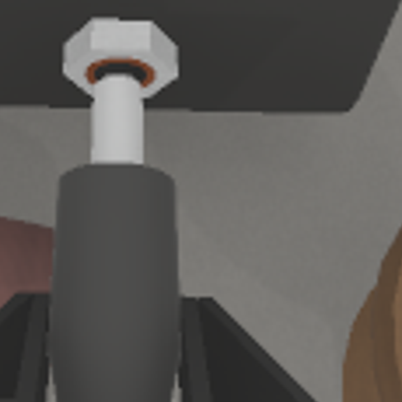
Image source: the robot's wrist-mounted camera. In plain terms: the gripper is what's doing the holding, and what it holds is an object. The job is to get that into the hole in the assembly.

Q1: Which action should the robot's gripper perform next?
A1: It's lined up and straight, so guide it straight in.
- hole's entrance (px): (120, 74)
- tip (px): (118, 81)
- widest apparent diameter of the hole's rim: 53 px
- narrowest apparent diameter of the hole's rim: 25 px
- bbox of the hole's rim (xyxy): [93, 61, 146, 87]
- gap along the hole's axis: 1 mm
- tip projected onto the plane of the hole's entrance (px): (118, 74)
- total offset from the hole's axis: 0 mm
